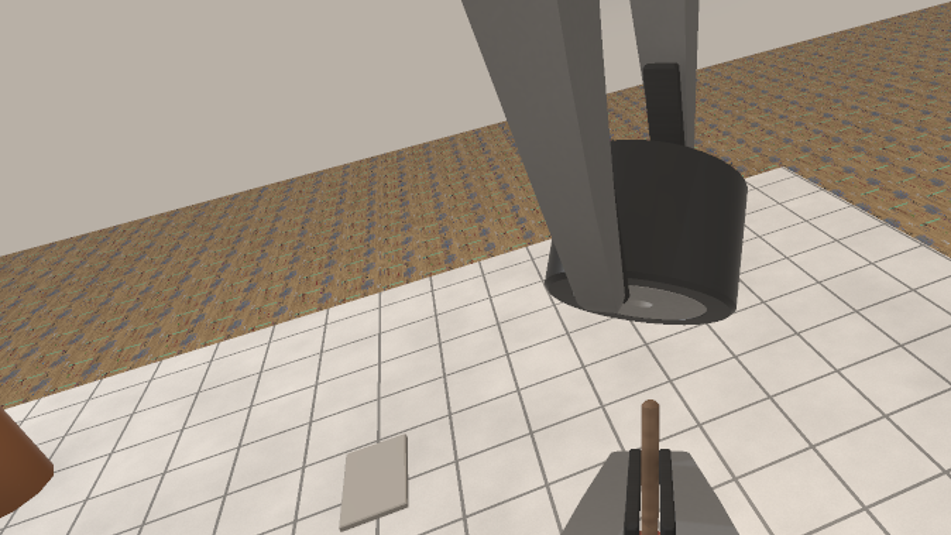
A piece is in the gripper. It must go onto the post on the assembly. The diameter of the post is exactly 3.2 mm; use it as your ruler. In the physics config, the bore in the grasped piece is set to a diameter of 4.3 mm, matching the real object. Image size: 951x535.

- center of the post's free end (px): [650, 401]
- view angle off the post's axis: 69°
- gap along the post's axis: 18.1 mm
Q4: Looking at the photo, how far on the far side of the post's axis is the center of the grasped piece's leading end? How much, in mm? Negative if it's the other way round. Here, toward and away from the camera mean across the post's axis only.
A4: -3.3
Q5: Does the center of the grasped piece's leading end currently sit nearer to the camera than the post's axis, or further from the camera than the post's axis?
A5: nearer
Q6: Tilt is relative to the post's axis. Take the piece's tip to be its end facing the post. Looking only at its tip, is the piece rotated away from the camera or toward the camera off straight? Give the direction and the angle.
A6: Toward the camera, 25°
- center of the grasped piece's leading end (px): [639, 303]
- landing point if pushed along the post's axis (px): [639, 408]
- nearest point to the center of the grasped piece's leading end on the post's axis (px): [651, 299]
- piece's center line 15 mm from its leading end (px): [650, 218]
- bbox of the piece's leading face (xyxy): [543, 274, 735, 325]
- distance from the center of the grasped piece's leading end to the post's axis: 3.8 mm
